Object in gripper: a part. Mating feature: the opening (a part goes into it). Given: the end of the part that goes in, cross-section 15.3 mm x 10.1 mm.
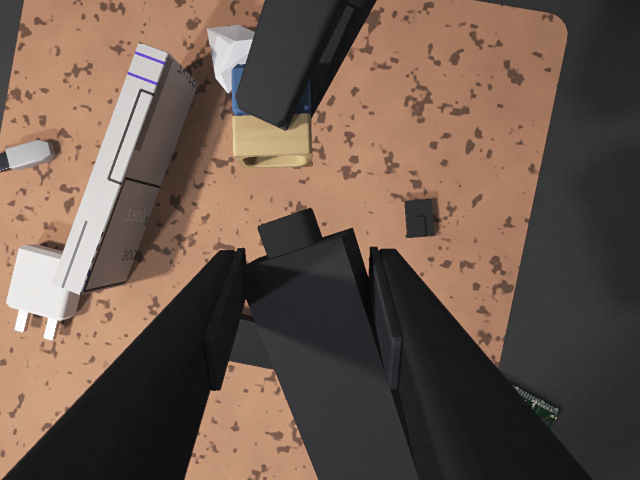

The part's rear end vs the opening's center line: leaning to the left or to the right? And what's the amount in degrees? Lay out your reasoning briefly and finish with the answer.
Leading end at (284, 216)
50 mm back along its center line: (342, 380)
If it were straight, that would be at (289, 399)
The difference has a component of 54.5 px to the right
At about 3.57 px/mm, that's 54.5 / 3.57 = 15.3 mm
Its rear end leans asin(15.3 / 50) = 18° that way, so its leading end points to the left
So: 18 degrees right

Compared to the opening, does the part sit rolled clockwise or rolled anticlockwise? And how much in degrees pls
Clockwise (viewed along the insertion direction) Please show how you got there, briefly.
Across its leading end, its midline runs from (261, 224) to (308, 208)
Matched to the opening, that would run from (259, 225) to (309, 208)
So it's rolled about 16° anticlockwise
So: 16 degrees anticlockwise

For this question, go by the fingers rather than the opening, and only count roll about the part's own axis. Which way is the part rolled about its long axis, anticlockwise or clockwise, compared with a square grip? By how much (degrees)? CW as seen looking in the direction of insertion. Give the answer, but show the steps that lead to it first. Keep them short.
Across its leading end, its midline runs from (261, 224) to (308, 208)
Square in the fingers, that would run from (259, 225) to (309, 208)
So it's rolled about 15° anticlockwise
So: 15 degrees anticlockwise

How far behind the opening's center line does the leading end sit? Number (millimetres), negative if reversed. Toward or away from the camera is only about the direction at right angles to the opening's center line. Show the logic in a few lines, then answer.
Leading end at (284, 216), opening at (275, 161)
Gap along the axis ≈ 15.1 mm
Pushed straight in, it lands at (282, 162)
Its miss has a component of 1.5 px away from the viewer
Scale that way ≈ 0.86 px/mm
Offset = 1.5 / 0.86 = 1.7 mm
So: 1.7

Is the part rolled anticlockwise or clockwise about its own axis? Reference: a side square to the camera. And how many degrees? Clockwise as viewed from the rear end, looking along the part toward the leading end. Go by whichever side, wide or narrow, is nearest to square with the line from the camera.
20 degrees anticlockwise

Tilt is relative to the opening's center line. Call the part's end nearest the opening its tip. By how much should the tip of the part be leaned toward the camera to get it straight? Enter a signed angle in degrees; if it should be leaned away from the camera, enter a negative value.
-7°

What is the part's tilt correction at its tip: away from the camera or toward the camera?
The tip needs 7° away from the camera.

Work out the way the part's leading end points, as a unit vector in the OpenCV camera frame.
[-0.33, -0.94, -0.09]

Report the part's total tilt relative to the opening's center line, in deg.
19
